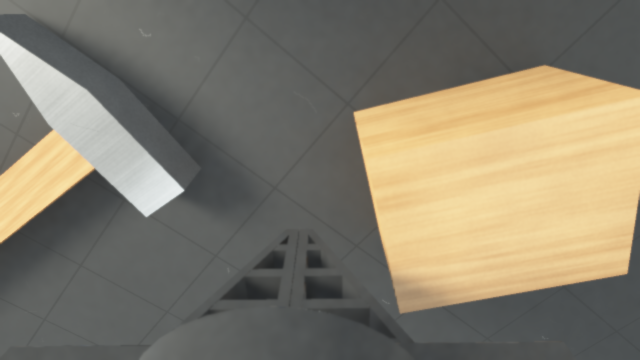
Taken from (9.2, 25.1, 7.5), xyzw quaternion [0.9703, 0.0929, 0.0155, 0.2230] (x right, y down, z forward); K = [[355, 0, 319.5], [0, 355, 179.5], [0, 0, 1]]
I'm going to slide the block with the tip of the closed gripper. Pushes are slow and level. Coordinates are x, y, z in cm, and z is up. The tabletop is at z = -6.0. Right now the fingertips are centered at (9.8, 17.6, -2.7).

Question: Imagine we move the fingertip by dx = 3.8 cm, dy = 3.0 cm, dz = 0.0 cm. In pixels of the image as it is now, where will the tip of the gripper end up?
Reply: (431, 188)

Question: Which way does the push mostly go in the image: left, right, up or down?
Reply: right

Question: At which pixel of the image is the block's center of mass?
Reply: (475, 184)

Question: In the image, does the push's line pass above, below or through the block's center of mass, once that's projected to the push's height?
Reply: Above it

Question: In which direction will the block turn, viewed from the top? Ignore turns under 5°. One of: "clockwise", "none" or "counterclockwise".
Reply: clockwise

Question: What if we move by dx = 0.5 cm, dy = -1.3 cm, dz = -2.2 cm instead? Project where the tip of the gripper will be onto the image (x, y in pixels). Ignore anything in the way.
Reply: (310, 240)

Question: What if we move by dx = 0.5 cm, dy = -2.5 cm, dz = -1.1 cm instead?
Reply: (303, 277)
